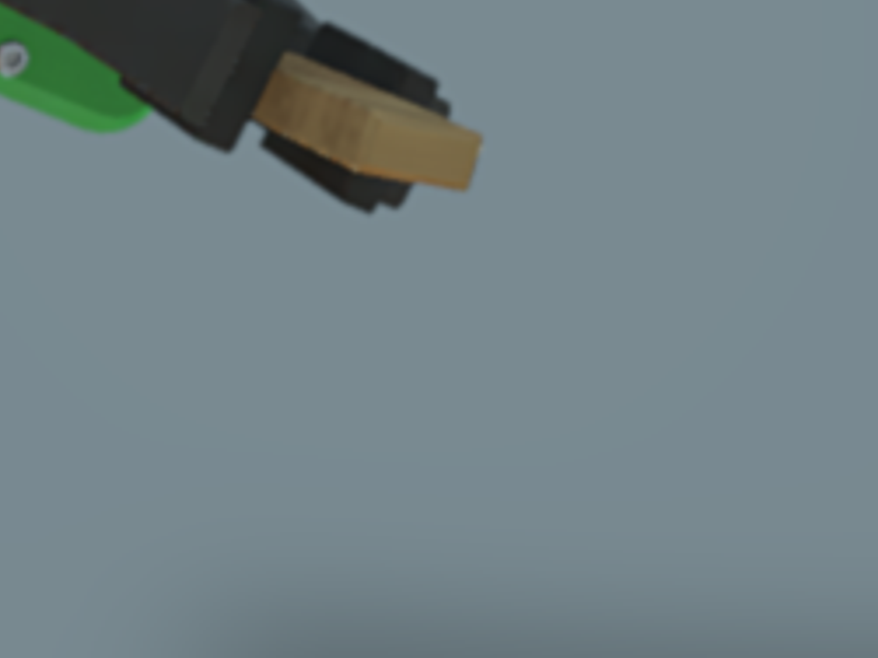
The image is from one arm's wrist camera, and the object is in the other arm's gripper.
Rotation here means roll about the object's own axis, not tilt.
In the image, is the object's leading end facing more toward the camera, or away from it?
toward
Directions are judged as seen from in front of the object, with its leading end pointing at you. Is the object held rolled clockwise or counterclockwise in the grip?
counterclockwise
